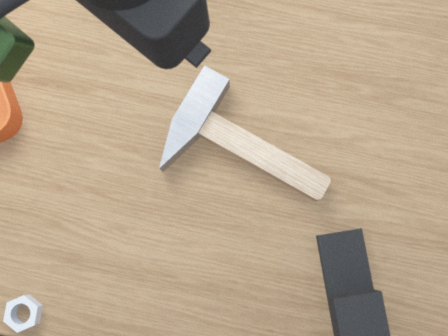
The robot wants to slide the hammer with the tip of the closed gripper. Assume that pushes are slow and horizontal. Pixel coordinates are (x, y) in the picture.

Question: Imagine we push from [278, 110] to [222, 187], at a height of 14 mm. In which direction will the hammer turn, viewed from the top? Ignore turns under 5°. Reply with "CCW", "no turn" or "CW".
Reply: CW
